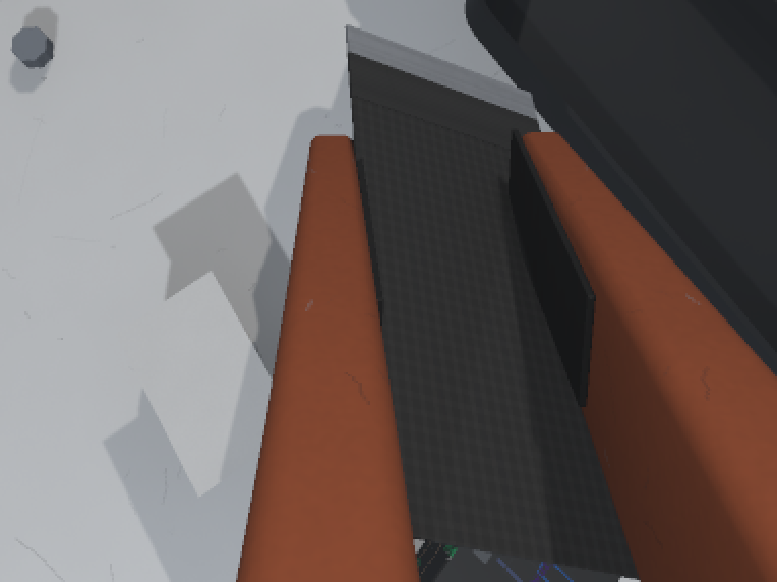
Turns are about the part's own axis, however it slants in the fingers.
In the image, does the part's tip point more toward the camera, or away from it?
away

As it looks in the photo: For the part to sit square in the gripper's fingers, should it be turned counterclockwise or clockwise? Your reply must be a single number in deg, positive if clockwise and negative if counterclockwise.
-29

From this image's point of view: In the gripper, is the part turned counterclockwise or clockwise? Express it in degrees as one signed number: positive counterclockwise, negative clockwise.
-29
